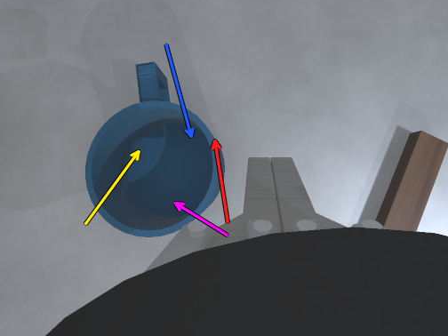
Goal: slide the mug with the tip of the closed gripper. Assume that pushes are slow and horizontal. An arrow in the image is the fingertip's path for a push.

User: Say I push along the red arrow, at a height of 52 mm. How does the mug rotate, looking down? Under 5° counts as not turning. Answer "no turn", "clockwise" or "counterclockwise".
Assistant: counterclockwise
